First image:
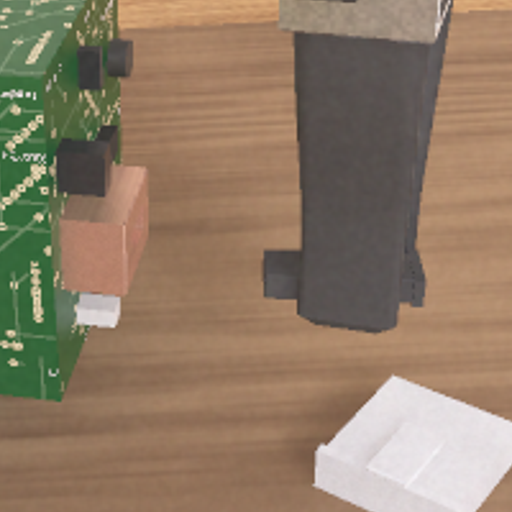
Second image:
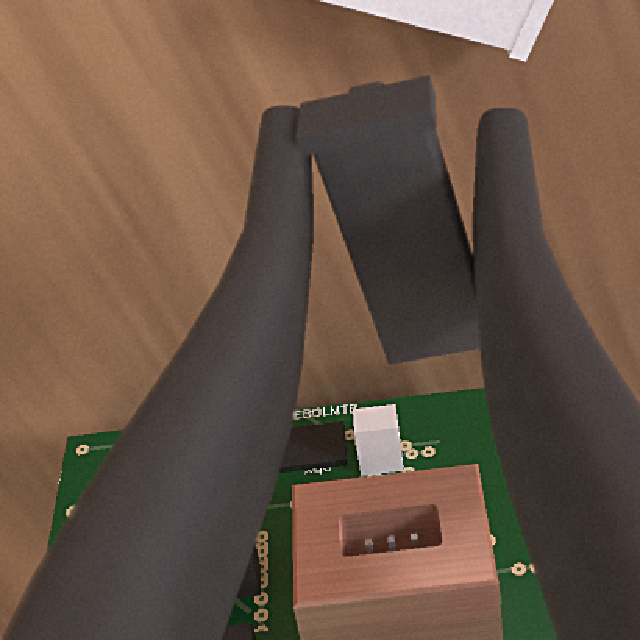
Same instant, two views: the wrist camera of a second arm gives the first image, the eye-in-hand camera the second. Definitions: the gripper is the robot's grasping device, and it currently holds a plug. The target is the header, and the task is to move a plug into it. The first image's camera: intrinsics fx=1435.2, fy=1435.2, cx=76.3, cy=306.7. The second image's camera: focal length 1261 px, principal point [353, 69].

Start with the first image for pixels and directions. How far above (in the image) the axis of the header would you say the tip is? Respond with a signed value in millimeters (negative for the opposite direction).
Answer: -5.6

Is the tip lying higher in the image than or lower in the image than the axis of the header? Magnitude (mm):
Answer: 5.6 mm lower

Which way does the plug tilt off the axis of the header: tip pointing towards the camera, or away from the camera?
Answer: Towards

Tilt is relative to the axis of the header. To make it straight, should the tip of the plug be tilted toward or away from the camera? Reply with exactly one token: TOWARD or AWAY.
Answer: AWAY

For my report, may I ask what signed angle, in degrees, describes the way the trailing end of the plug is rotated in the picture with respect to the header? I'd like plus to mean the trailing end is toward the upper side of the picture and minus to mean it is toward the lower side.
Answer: +4°

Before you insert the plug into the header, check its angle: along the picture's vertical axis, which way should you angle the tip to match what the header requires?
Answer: Up

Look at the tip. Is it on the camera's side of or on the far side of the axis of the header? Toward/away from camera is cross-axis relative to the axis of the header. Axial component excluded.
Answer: Camera's side

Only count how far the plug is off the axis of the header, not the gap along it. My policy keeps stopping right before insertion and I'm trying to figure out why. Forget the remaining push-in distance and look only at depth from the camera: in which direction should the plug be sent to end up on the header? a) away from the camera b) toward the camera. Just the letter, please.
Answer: a

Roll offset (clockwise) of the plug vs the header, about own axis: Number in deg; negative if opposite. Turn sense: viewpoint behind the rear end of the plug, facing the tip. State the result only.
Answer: +5

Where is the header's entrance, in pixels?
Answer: [137, 231]

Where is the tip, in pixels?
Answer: [263, 273]

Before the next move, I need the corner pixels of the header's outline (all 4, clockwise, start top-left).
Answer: [142, 204], [143, 228], [131, 258], [131, 234]

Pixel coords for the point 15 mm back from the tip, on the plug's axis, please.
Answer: [346, 275]

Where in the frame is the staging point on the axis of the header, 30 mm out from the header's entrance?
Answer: [294, 245]

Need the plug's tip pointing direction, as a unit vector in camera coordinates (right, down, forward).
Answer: [-1.00, -0.03, 0.07]

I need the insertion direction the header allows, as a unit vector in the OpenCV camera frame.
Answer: [-0.97, -0.10, 0.22]

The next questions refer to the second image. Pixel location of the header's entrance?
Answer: [389, 530]

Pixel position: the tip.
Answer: [440, 339]

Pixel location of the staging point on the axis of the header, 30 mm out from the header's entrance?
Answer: [361, 326]

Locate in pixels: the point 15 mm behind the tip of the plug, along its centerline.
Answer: [402, 223]

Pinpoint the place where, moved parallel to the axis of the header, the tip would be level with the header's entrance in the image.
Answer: [456, 508]

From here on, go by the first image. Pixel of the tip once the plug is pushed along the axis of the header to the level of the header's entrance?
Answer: [129, 260]

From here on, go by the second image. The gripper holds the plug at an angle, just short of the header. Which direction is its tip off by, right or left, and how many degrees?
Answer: Right, 9 degrees

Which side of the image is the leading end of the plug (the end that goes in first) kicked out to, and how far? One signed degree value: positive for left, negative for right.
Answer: -9°
